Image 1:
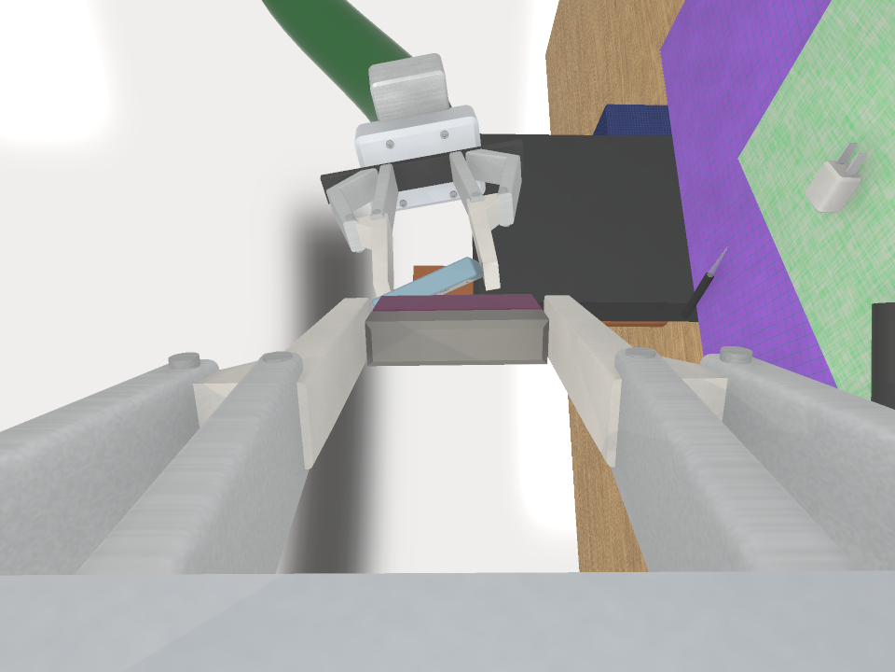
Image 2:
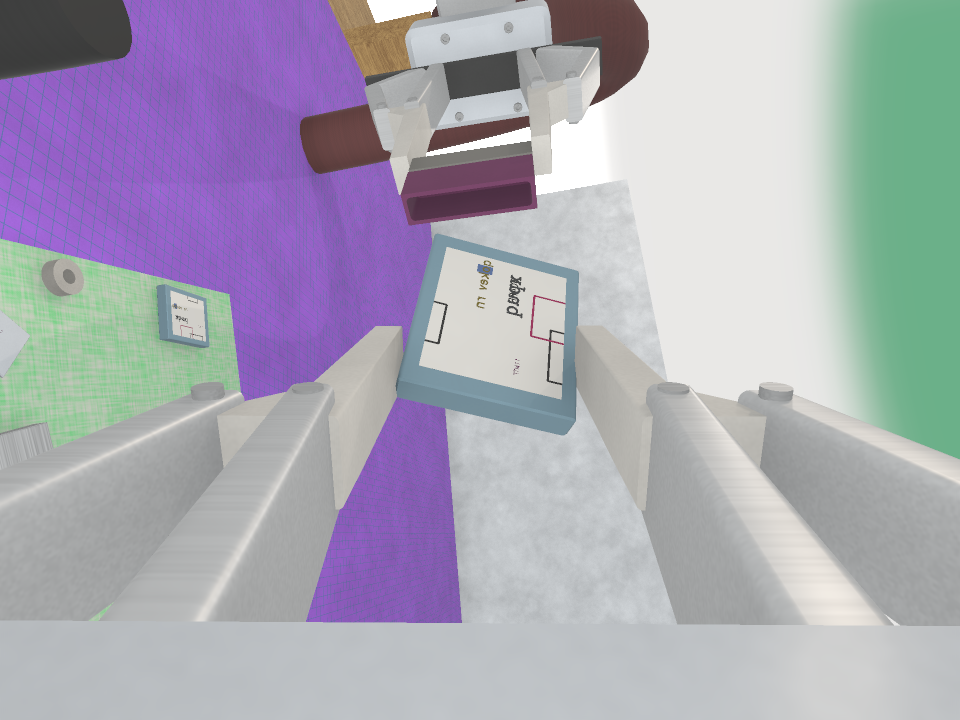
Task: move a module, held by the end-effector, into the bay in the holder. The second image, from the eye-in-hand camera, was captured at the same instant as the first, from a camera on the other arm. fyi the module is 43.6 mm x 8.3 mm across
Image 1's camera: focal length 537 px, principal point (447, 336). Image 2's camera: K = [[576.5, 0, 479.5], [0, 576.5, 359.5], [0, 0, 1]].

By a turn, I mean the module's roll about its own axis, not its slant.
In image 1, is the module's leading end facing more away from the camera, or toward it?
Toward
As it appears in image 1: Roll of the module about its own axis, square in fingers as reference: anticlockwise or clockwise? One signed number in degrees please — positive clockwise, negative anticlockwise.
-14
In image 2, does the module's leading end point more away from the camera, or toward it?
Away
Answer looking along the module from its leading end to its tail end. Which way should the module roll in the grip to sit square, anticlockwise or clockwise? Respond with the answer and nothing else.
Clockwise
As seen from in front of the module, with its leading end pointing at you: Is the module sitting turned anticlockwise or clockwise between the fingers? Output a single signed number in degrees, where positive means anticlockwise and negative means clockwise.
14
